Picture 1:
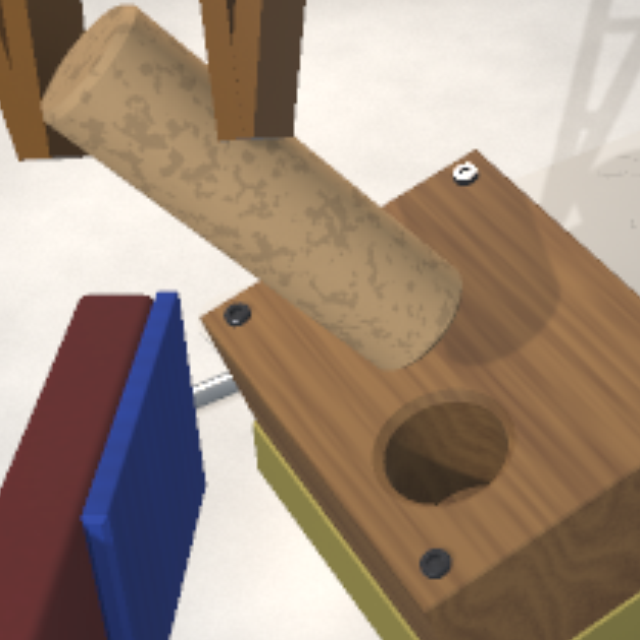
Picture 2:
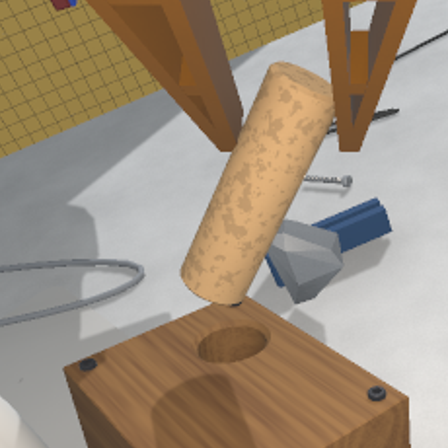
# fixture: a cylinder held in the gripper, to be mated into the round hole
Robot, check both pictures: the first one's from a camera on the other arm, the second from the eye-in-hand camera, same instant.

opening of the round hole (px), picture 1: [443, 446]
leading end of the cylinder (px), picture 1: [420, 321]
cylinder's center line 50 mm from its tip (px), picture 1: [146, 107]
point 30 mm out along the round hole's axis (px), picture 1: [393, 319]
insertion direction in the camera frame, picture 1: [0.21, 0.59, 0.78]
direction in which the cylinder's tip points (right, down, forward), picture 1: [0.68, 0.50, 0.54]
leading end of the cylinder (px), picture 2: [212, 285]
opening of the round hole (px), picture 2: [231, 340]
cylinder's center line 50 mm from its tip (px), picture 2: [290, 117]
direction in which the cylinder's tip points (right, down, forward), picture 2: [-0.44, 0.78, 0.44]
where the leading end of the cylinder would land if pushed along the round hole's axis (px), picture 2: [224, 353]
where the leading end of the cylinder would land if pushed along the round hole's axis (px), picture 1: [454, 411]

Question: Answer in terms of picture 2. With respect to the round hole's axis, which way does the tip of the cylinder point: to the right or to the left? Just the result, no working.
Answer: left

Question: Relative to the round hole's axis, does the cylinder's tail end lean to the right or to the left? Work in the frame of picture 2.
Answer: right

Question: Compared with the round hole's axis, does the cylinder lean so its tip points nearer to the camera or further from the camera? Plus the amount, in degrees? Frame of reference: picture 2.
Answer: further, 9 deg

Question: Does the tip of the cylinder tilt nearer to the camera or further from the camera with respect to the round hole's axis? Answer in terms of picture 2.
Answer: further

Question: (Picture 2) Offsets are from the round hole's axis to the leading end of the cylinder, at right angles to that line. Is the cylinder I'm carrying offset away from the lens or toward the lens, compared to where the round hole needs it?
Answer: It's offset toward the lens.

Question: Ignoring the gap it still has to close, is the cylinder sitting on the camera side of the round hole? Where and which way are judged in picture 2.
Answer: Yes

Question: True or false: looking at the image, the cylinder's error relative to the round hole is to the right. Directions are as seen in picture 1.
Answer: True

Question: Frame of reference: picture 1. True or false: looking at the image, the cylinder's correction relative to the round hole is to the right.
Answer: False

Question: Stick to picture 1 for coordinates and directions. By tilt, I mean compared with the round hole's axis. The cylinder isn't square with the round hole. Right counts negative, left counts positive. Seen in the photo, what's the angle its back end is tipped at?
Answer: 28°

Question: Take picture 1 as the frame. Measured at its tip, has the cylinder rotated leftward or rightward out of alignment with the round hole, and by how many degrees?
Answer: Rightward, 28°
